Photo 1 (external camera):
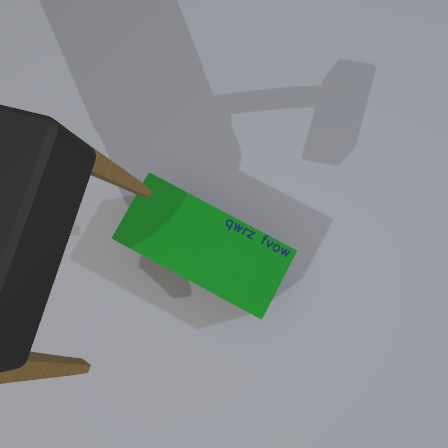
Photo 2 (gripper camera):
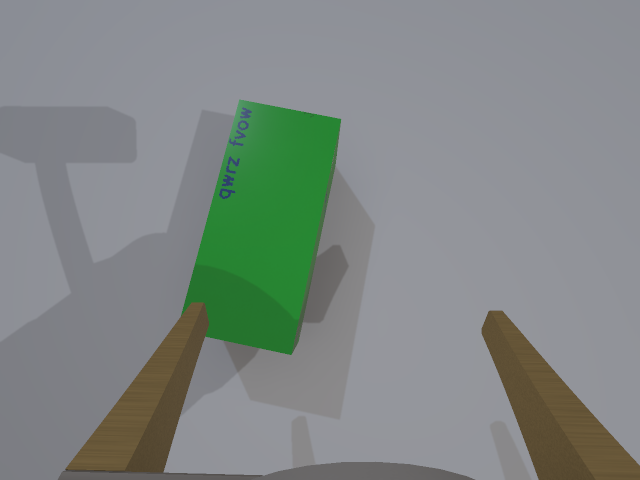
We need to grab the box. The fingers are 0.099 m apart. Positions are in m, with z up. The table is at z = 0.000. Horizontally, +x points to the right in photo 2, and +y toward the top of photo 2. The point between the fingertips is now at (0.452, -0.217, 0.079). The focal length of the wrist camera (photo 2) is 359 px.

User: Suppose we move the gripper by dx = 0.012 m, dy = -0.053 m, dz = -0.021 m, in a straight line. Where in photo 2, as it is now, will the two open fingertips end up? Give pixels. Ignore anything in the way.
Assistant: (246, 452) and (501, 458)

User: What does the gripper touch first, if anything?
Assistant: Nothing
